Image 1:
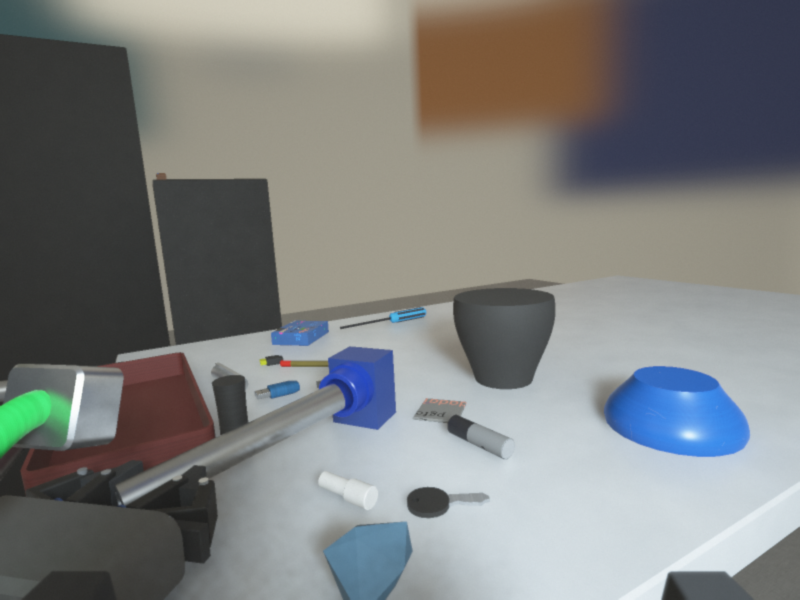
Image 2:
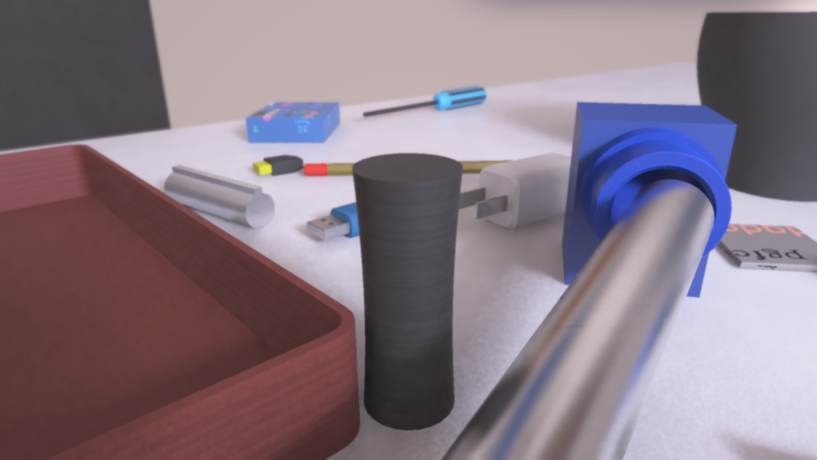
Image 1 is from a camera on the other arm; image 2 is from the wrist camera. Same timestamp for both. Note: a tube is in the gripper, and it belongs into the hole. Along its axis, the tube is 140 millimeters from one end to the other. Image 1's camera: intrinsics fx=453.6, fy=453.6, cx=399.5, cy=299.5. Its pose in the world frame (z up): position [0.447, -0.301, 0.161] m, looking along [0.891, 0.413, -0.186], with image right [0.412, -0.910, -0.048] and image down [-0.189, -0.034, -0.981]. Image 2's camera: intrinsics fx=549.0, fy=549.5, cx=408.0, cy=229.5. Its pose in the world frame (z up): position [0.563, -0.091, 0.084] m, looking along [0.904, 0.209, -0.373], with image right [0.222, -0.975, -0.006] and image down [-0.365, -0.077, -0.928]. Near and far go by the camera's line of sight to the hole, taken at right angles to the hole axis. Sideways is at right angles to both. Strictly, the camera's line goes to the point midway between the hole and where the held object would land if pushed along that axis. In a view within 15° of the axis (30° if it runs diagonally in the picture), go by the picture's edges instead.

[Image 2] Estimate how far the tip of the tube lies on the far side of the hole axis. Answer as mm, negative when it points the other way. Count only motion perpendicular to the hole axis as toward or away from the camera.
0
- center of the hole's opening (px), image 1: (337, 395)
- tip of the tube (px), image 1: (336, 396)
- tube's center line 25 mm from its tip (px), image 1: (307, 411)
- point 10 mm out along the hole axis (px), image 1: (330, 401)
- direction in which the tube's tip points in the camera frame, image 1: [0.71, -0.25, 0.66]
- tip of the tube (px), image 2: (669, 216)
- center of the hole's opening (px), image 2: (660, 214)
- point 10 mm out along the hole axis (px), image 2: (668, 228)
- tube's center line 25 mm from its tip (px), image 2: (646, 259)
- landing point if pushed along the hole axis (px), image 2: (666, 211)
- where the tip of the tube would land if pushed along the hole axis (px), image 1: (339, 394)
